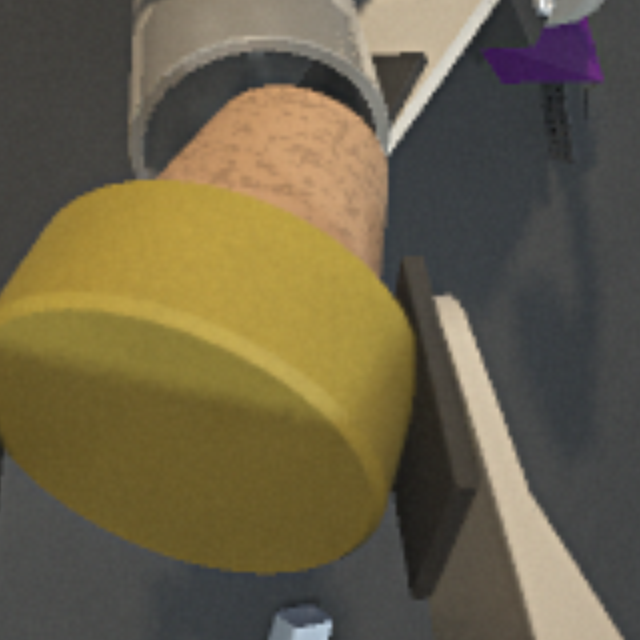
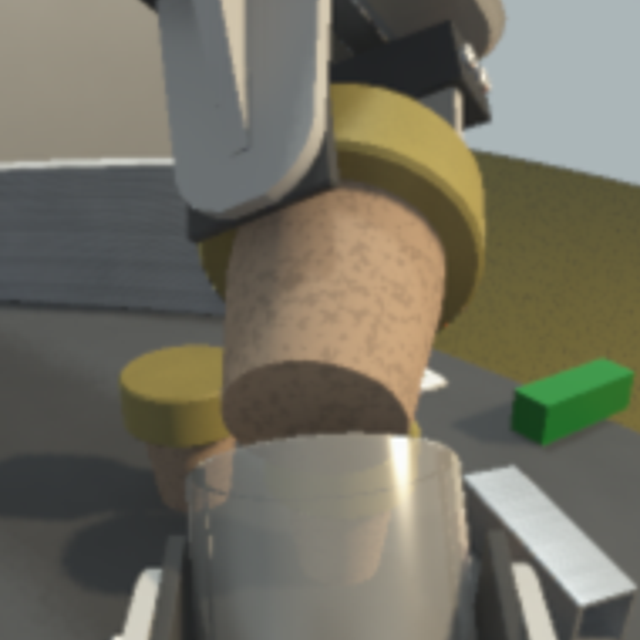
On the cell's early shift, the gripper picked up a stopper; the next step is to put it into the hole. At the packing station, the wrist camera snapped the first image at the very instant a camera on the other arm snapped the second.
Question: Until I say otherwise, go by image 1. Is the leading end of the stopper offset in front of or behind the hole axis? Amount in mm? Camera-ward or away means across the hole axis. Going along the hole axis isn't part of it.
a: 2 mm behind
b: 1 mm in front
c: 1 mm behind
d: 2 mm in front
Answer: b
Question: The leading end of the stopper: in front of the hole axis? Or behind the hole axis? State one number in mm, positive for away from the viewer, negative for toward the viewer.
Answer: -1
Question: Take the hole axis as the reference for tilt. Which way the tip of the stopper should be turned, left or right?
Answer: It should be turned to the left.
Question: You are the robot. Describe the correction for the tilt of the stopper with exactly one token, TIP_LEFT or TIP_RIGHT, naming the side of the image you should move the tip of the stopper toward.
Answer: TIP_LEFT
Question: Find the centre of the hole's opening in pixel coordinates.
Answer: (260, 149)
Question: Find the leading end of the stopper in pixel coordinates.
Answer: (296, 165)
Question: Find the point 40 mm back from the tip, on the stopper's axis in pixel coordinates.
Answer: (185, 410)
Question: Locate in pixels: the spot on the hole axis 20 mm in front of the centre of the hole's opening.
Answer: (273, 256)
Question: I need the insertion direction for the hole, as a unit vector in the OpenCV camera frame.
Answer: [-0.03, -0.66, 0.75]
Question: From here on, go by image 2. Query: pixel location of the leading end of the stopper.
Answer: (314, 422)
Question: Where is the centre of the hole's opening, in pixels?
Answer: (323, 472)
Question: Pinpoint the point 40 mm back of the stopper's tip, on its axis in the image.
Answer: (345, 218)
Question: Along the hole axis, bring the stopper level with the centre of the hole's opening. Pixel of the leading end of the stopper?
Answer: (317, 464)
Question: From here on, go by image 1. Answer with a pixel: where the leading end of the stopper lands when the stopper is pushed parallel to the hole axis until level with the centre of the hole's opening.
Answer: (292, 139)
